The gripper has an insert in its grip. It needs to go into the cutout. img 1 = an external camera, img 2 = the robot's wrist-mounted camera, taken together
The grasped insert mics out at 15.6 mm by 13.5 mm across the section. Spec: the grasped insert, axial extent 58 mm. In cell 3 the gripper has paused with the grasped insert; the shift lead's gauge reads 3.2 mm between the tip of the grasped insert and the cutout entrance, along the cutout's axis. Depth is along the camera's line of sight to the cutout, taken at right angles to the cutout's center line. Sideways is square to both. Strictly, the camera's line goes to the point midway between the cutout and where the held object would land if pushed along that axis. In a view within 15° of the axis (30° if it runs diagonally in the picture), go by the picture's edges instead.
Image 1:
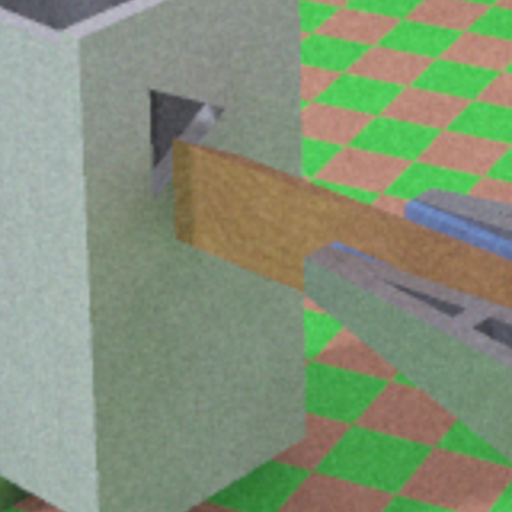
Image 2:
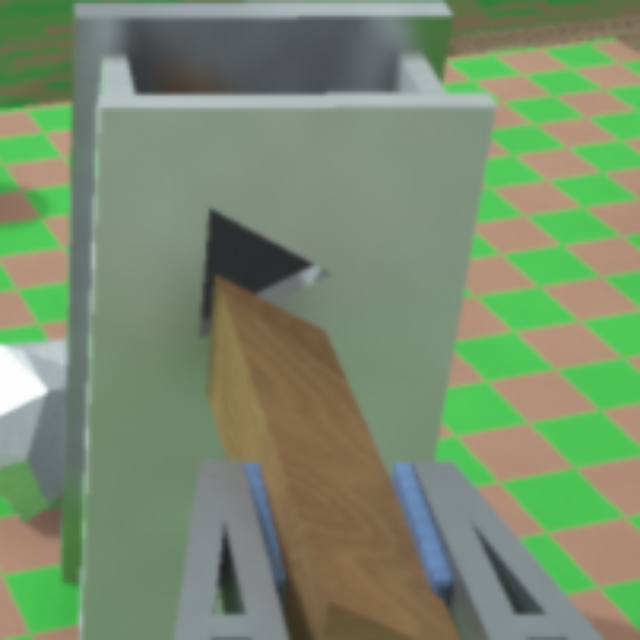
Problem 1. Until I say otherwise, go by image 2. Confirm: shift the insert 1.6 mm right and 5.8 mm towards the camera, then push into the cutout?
Not yet. Swing the insert's rear end 2° left, pivoting on its tip. Then make that move, and guide it straight in.
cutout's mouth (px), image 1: [176, 132]
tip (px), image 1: [195, 177]
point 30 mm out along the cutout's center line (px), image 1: [337, 200]
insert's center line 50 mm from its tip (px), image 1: [483, 291]
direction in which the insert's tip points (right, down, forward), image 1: [-0.76, -0.20, 0.62]
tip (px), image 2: [249, 332]
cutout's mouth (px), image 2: [246, 274]
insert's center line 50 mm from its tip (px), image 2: [348, 608]
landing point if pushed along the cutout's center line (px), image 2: [245, 319]
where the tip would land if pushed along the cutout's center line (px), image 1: [179, 170]

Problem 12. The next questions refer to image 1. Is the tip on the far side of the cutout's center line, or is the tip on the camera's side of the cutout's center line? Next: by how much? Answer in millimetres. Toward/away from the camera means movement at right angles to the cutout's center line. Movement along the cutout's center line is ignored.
far side, 3.8 mm

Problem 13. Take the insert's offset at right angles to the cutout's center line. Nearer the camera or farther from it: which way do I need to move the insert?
Nearer the camera.

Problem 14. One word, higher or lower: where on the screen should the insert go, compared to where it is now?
higher
